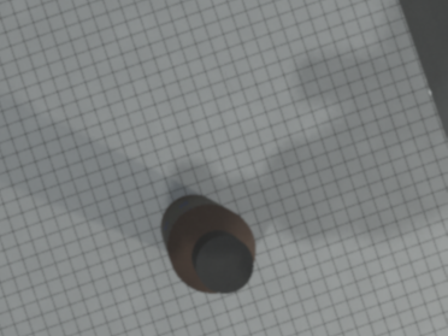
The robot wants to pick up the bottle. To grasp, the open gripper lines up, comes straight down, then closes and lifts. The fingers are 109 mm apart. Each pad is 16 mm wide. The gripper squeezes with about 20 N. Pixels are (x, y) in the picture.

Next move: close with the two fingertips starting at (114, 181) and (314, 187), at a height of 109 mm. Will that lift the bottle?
No
